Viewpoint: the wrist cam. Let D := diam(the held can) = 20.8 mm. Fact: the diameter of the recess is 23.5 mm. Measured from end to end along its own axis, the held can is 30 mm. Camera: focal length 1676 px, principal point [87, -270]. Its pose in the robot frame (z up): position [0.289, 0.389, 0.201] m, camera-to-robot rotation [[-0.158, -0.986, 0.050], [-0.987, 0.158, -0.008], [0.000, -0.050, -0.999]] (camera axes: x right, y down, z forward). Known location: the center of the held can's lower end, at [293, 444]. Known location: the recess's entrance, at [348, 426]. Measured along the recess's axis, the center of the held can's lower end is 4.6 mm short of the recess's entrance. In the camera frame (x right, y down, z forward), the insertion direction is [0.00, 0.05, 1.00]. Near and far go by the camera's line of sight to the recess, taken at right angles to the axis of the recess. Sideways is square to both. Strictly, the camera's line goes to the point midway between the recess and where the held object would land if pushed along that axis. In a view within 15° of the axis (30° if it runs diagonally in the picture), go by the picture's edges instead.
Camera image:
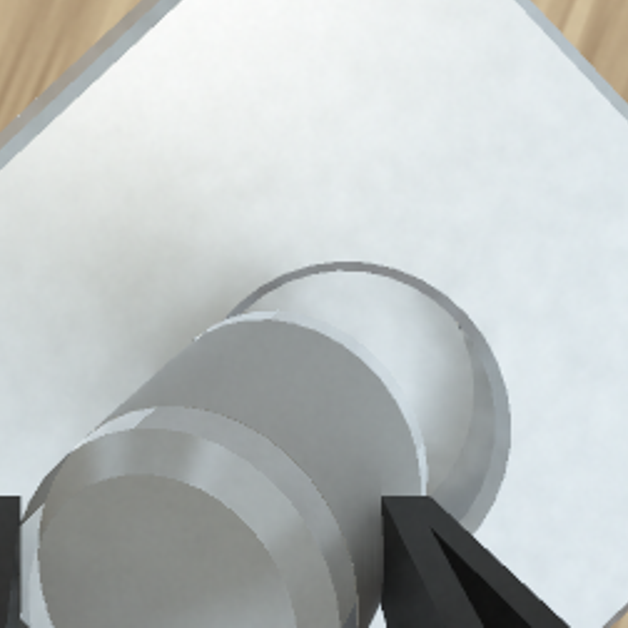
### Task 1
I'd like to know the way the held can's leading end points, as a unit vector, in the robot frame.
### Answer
[-0.06, -0.37, -0.93]

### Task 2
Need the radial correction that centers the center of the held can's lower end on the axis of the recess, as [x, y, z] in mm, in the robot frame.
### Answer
[-1.1, -4.7, 0.0]

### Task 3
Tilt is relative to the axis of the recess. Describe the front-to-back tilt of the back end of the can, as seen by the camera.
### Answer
Leaning toward the camera

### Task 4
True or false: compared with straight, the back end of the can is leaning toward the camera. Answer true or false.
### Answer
true

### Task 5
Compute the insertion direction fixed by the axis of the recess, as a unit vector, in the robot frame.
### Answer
[0.00, 0.00, -1.00]

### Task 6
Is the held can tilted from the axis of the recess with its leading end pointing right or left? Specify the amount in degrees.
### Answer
Right, 21°

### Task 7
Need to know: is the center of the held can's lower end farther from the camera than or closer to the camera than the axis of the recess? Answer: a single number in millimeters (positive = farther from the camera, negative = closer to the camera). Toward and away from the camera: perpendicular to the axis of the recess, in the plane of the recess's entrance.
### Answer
-2.0

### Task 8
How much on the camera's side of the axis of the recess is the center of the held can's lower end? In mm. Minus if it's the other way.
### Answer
2.0
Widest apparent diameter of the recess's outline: 306 px
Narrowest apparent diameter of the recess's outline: 298 px
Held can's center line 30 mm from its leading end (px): [159, 620]
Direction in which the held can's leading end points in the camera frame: [0.38, 0.05, 0.92]
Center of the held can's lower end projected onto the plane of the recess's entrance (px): [286, 422]
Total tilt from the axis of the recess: 22°
